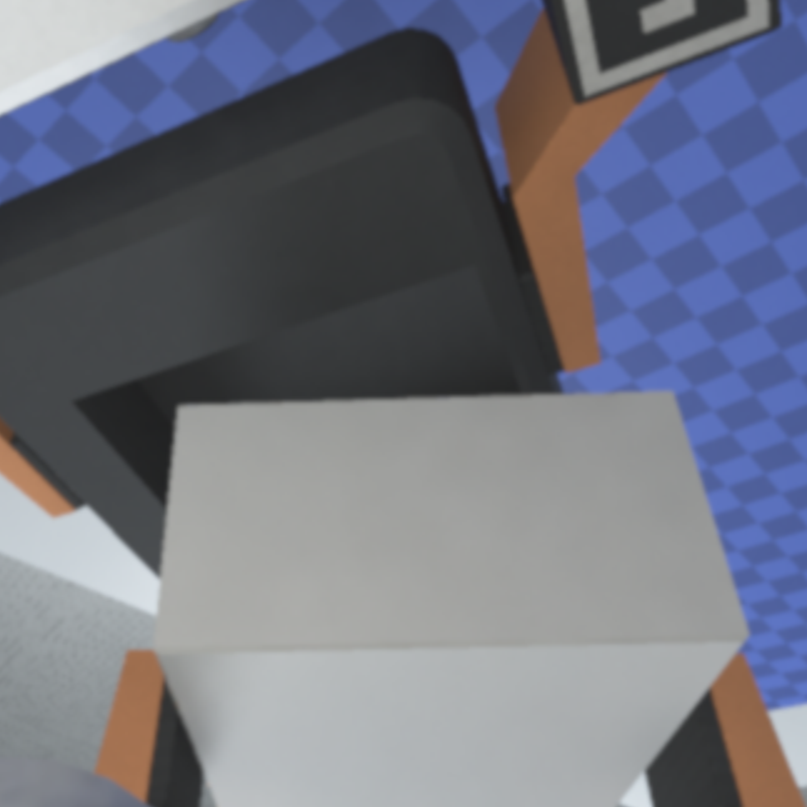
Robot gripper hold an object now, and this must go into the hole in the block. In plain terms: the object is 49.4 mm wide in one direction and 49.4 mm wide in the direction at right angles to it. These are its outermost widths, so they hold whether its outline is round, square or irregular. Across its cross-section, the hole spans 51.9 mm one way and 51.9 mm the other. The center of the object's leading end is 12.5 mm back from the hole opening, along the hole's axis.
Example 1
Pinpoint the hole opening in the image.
[342, 476]

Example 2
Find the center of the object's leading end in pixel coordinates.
[410, 530]

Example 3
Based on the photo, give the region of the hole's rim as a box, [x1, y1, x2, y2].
[70, 265, 575, 612]

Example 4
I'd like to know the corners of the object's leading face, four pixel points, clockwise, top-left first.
[178, 402], [672, 387], [573, 621], [231, 628]

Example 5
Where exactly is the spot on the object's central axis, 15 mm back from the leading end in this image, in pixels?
[419, 641]

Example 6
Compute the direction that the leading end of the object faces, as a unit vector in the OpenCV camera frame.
[0.00, -0.82, 0.58]

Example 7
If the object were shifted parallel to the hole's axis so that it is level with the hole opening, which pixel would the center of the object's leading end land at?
[406, 455]

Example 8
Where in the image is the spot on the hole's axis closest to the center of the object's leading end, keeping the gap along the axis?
[341, 550]

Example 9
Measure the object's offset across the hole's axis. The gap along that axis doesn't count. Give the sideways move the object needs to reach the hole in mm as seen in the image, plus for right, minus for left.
-8.6 mm

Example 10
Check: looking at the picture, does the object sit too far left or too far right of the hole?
Too far right

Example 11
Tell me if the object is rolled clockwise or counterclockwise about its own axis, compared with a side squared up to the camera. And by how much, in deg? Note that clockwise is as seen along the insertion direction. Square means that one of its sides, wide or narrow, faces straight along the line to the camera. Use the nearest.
5 degrees clockwise

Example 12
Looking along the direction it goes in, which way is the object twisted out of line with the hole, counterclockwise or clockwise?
It's twisted 22° clockwise out of line.

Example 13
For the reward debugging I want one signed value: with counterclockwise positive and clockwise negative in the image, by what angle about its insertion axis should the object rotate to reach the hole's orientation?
22°

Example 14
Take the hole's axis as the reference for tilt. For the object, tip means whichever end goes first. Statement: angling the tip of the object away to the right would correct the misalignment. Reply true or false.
true

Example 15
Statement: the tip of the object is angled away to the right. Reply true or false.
false

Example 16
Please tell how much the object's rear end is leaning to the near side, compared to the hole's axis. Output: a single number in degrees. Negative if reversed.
-5

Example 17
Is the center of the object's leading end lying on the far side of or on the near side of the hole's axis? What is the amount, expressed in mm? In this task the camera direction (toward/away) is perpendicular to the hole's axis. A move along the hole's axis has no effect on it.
3.8 mm to the near side

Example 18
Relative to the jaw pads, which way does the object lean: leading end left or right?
left

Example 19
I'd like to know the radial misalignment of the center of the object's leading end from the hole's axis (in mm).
9.4
